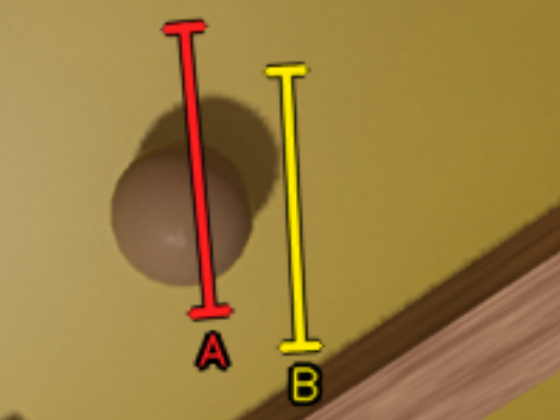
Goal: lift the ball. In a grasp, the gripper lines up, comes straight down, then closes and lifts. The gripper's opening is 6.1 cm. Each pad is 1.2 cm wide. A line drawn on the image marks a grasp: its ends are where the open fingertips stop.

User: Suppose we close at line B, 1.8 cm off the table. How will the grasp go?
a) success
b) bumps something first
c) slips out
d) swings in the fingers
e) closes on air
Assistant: e
